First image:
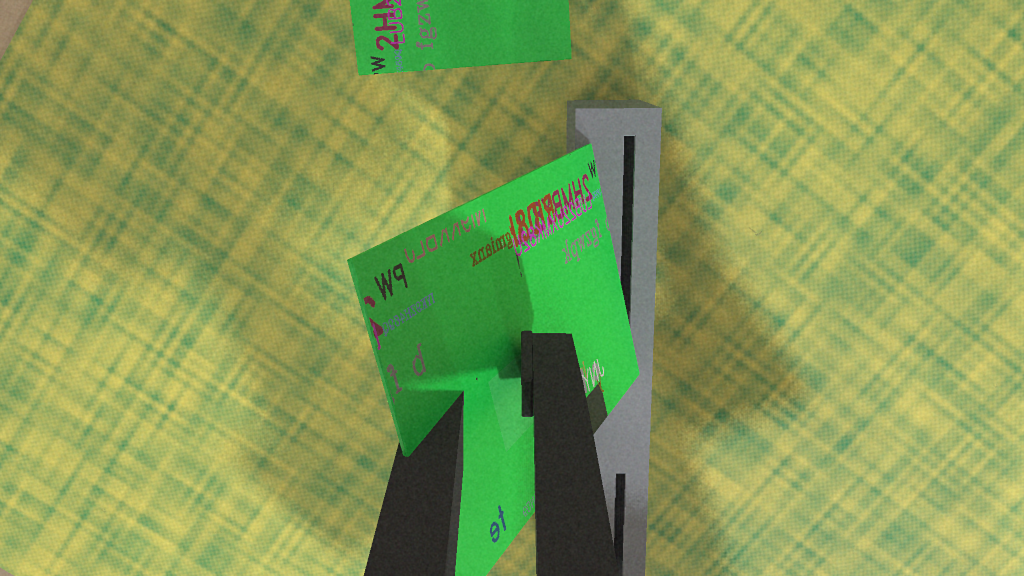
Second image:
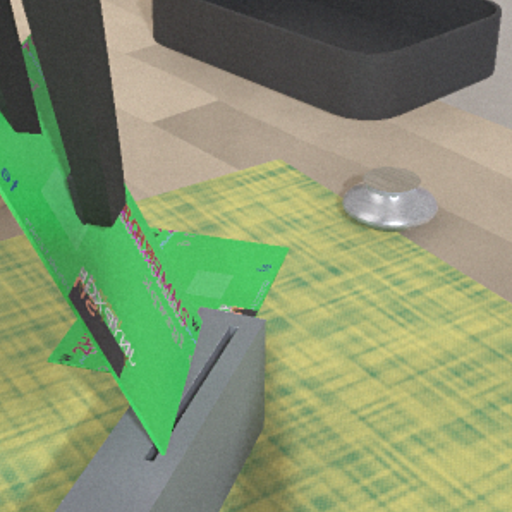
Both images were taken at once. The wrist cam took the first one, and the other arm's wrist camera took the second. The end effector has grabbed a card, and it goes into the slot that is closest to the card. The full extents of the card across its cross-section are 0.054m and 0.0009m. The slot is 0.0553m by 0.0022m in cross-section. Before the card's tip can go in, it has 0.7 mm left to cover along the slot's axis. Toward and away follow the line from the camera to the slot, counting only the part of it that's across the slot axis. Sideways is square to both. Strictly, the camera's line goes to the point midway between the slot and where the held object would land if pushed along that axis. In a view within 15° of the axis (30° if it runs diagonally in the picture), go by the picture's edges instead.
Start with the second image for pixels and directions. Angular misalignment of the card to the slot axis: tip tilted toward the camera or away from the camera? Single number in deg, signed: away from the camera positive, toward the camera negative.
-6
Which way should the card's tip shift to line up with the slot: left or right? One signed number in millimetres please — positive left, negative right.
-2
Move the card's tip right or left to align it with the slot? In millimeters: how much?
2 mm right
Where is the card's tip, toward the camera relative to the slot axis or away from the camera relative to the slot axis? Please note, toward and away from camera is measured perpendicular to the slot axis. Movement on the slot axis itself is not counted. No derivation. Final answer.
away
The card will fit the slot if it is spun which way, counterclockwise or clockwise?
clockwise
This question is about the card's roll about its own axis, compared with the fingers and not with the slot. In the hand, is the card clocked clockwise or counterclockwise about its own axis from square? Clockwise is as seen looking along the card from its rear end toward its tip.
counterclockwise
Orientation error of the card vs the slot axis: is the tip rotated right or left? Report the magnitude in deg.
25 deg right
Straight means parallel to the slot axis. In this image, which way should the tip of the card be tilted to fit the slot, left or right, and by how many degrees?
Left, 25 degrees
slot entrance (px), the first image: [626, 261]
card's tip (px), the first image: [614, 262]
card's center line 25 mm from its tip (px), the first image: [572, 299]
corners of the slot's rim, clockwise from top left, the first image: [624, 136], [634, 136], [628, 376], [618, 376]
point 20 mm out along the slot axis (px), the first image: [638, 284]
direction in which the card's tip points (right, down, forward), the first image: [0.44, -0.31, 0.84]
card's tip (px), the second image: [184, 383]
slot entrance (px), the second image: [194, 387]
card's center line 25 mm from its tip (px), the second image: [135, 300]
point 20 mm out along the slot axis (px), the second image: [193, 318]
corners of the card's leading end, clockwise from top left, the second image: [198, 325], [202, 324], [166, 451], [163, 452]
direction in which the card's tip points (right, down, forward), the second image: [0.43, 0.81, 0.41]
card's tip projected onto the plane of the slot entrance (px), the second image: [184, 385]
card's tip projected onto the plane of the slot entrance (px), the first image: [614, 261]
